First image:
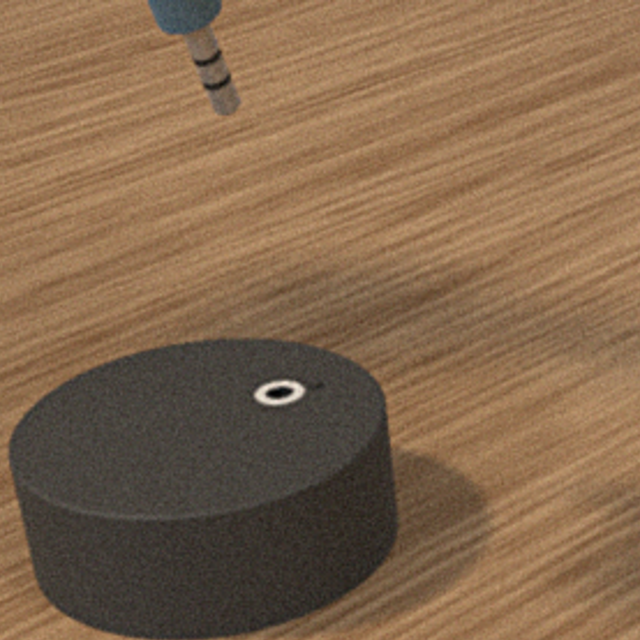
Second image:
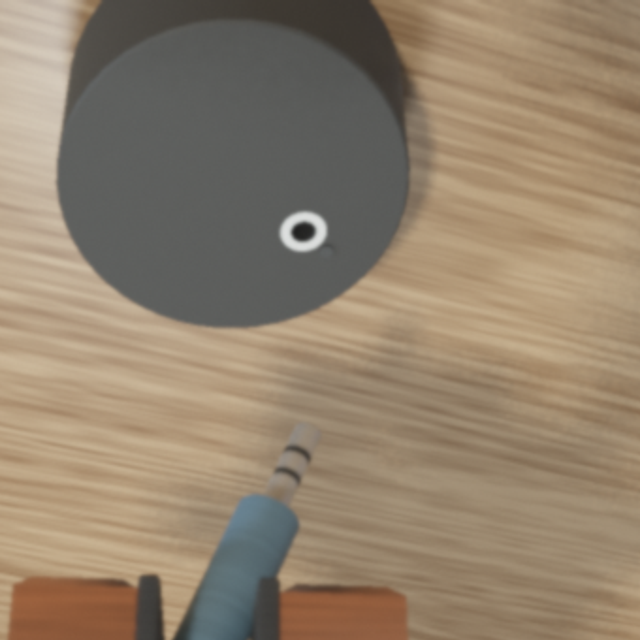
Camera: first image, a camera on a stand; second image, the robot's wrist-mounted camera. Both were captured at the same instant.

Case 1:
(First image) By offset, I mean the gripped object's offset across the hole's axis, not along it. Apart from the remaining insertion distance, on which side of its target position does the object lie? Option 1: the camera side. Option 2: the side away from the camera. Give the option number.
2
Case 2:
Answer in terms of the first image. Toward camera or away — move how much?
1.2 mm toward the camera.
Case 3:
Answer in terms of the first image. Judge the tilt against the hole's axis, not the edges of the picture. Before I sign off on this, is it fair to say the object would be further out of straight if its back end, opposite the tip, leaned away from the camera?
No
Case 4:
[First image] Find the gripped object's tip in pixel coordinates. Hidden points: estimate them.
[228, 108]
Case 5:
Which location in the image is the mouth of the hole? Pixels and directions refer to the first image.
[279, 393]
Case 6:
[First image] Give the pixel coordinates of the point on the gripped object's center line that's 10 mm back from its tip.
[201, 41]
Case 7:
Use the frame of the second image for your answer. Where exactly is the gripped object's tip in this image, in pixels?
[309, 429]
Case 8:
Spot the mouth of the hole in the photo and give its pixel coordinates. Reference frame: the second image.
[303, 231]
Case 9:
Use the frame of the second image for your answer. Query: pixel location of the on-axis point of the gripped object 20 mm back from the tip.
[250, 556]
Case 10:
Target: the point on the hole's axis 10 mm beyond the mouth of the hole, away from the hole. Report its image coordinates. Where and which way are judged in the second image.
[304, 281]
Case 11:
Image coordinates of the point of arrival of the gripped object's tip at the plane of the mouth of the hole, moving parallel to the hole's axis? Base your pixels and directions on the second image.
[304, 220]
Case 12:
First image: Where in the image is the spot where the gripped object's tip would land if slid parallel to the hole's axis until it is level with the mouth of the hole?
[268, 390]
